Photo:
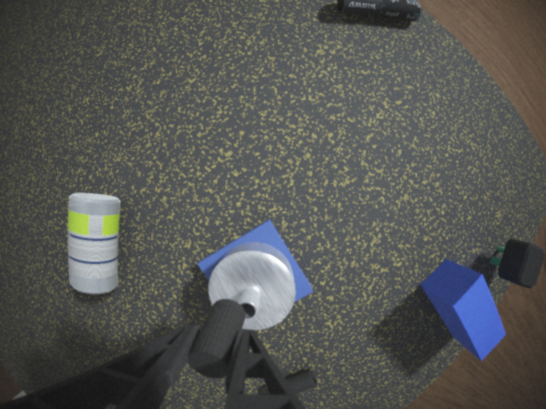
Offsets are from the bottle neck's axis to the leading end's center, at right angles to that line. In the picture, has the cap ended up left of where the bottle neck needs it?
Yes
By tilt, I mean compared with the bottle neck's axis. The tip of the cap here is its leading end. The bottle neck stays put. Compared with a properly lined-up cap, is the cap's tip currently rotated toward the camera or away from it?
The tip is rotated 13° toward the camera.
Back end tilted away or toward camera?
away
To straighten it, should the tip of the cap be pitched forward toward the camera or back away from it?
The tip should be pitched back away from the camera.
